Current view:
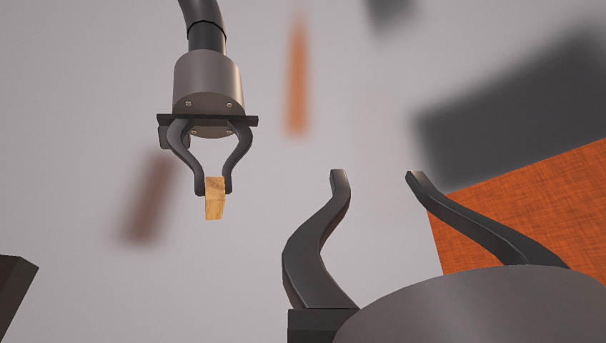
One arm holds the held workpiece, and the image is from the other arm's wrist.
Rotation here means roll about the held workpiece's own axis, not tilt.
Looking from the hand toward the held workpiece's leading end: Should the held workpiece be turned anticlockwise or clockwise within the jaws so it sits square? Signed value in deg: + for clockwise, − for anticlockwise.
5

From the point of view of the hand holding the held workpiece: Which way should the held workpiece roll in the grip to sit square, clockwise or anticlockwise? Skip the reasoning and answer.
Clockwise

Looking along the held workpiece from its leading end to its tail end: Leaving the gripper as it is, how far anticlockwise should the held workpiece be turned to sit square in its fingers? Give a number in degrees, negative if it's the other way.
5

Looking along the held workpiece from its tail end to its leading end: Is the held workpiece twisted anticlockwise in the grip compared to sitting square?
Yes
